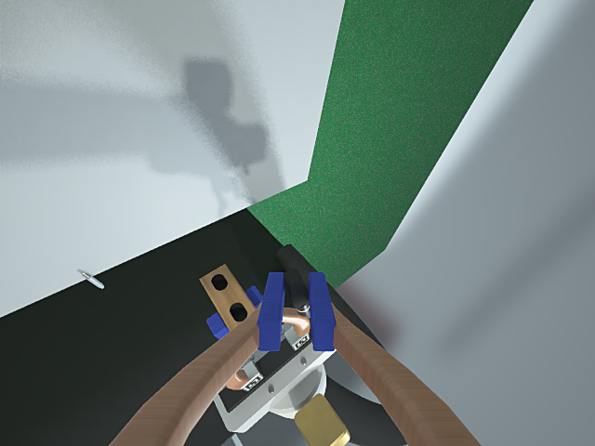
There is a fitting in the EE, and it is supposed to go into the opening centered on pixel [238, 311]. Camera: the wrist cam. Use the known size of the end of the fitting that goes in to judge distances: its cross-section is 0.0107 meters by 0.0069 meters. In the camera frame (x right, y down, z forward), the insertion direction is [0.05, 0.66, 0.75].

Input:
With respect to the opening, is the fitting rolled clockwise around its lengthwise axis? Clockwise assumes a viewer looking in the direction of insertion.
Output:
Yes
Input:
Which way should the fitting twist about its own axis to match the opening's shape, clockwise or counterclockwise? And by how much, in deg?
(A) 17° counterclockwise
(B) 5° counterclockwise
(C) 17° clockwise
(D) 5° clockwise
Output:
A
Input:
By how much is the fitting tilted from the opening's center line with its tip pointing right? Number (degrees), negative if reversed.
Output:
6
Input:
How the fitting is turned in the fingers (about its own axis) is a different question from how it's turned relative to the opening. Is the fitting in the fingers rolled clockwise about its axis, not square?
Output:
No
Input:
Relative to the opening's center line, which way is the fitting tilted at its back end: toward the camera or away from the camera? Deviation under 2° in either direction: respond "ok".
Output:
ok
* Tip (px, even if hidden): [302, 306]
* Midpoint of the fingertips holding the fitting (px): [296, 283]
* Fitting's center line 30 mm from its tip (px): [292, 277]
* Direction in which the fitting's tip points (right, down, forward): [0.15, 0.63, 0.76]
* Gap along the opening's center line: 0.5 mm
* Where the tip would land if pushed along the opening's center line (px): [302, 306]
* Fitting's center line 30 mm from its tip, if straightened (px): [300, 275]
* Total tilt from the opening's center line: 6°
